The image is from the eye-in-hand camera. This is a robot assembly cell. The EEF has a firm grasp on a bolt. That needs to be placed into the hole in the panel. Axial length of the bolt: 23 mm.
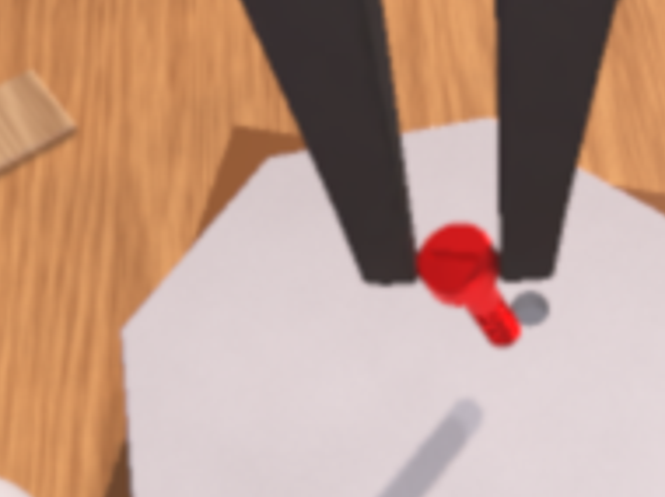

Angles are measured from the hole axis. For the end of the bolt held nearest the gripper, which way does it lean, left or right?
left

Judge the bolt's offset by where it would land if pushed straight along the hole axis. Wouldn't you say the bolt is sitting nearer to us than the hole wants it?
Yes

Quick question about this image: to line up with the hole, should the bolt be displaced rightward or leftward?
It should be displaced rightward.

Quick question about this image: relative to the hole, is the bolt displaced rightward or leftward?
It's displaced leftward.

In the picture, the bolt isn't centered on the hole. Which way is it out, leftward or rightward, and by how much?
Leftward, 3.9 mm
